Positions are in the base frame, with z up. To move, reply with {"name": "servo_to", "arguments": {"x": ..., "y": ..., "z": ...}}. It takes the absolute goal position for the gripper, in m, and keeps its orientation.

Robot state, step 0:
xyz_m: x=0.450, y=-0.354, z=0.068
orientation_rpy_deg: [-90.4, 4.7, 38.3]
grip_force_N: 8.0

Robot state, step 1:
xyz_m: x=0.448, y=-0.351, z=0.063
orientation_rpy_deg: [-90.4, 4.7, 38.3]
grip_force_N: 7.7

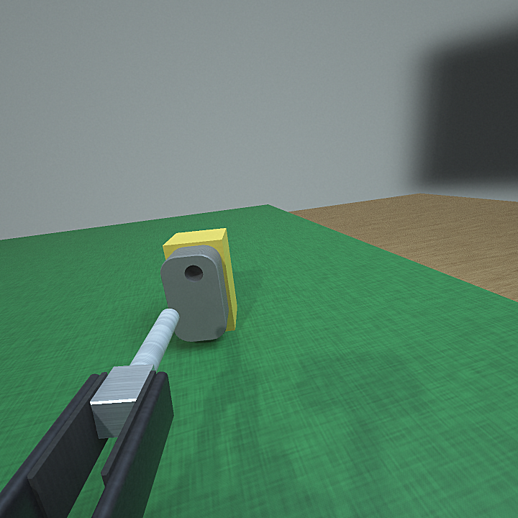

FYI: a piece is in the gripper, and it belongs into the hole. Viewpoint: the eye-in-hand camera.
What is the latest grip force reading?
7.7 N
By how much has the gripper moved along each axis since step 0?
x=-0.002, y=0.003, z=-0.005
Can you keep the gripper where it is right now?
{"name": "servo_to", "arguments": {"x": 0.448, "y": -0.351, "z": 0.063}}
